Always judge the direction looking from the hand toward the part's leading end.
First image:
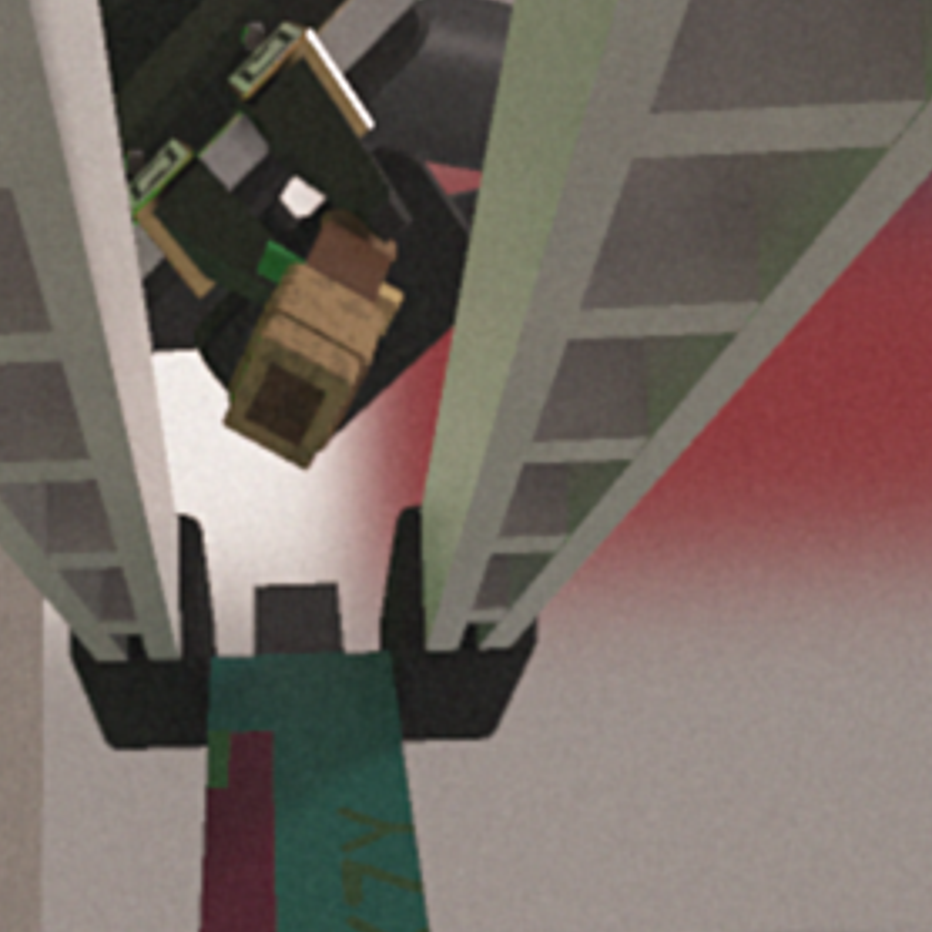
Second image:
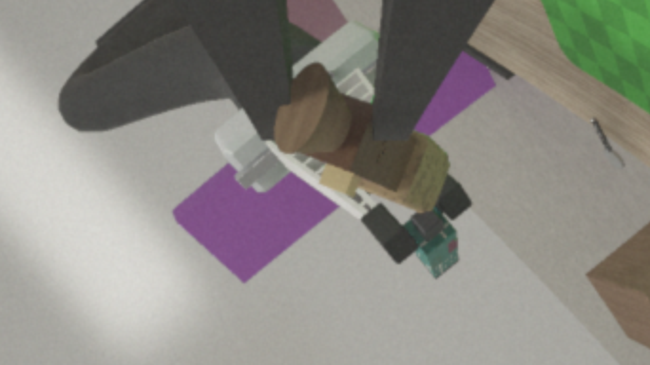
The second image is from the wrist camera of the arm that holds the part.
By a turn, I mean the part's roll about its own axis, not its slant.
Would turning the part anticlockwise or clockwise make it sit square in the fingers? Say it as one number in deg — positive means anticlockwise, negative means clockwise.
23
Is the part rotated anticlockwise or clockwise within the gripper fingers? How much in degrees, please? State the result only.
Clockwise, 23°
